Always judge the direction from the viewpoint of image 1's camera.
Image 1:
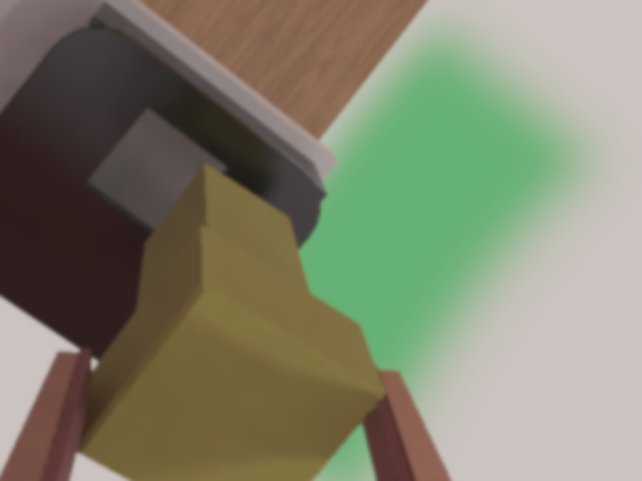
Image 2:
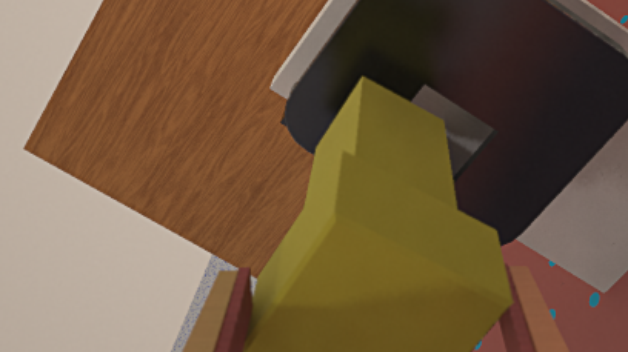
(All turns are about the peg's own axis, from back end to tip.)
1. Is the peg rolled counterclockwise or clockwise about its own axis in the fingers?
Clockwise
